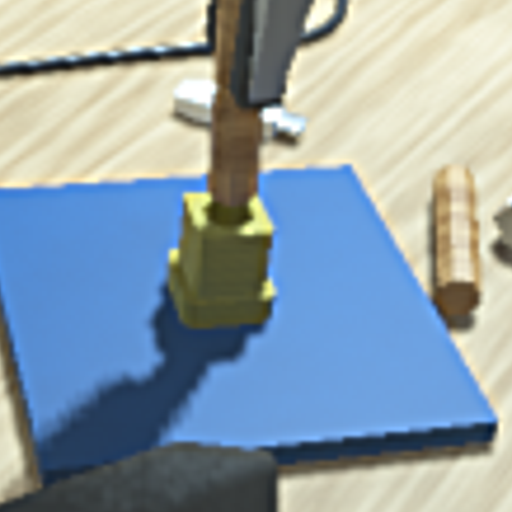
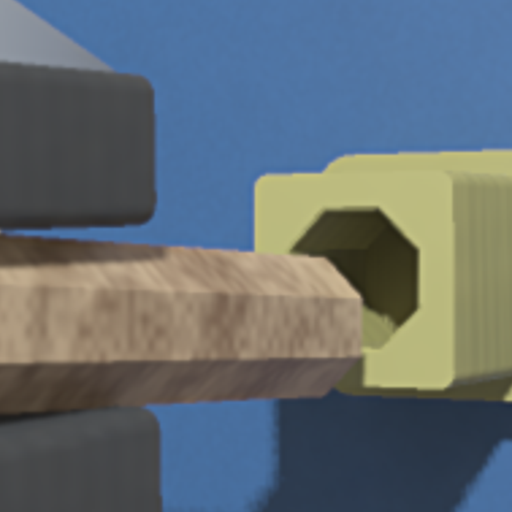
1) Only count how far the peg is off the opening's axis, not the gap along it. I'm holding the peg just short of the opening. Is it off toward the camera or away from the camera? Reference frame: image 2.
It's off away from the camera.
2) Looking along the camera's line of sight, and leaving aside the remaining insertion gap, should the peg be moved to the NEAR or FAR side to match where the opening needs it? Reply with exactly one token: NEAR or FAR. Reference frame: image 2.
NEAR
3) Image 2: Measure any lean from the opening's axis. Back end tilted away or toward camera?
away
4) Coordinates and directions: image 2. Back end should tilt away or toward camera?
toward
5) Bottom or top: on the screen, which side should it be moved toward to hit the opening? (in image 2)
top
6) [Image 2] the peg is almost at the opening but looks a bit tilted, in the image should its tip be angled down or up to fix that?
its tip should be angled up.
